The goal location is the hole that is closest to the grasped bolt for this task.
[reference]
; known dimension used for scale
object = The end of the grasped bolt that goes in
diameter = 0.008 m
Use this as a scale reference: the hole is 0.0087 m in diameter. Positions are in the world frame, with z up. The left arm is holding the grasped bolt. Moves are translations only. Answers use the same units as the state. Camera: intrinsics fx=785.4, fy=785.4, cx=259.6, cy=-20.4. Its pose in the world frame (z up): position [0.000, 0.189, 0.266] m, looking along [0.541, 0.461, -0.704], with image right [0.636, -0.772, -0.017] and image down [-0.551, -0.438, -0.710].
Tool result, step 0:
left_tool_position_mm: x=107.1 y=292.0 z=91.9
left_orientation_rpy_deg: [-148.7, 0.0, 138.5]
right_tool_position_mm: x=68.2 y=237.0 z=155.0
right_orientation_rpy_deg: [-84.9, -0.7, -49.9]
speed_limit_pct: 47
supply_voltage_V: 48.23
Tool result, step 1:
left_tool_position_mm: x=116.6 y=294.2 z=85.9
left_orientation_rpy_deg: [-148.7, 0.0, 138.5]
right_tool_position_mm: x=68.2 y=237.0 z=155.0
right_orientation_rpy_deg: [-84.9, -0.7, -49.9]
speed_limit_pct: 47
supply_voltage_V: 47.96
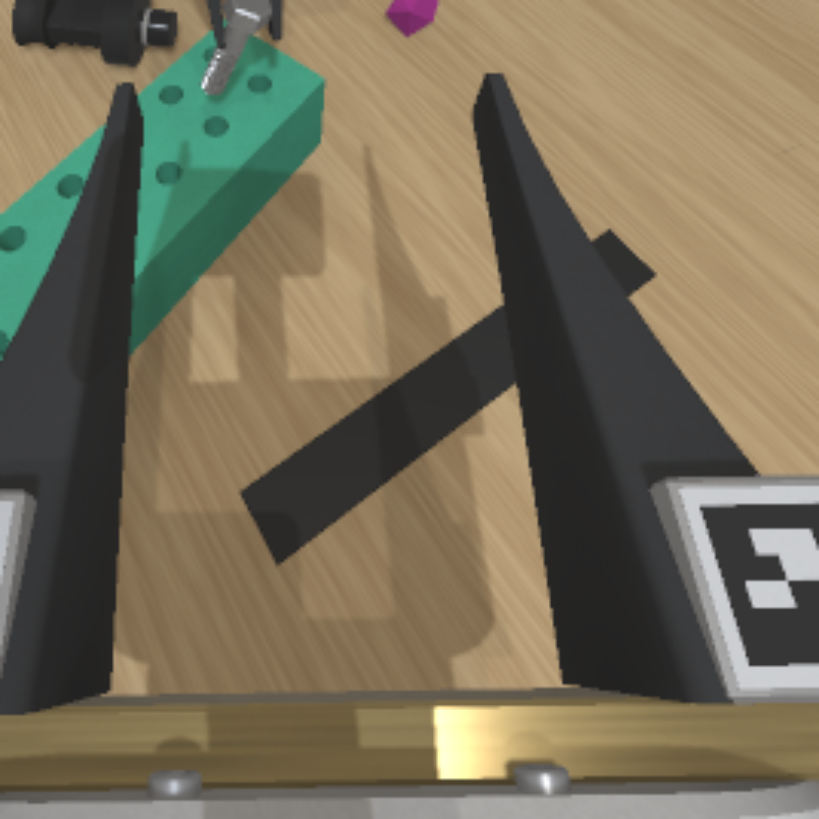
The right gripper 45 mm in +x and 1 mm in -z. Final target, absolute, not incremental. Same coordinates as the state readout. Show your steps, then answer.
Now at x=68.2 y=237.0 z=155.0
Move by x=45.0 y=0.0 z=-1.0
x: 68.2 + 45.0 = 113.2
y: 237.0 + 0.0 = 237.0
z: 155.0 - 1.0 = 154.0
=> x=113.2 y=237.0 z=154.0
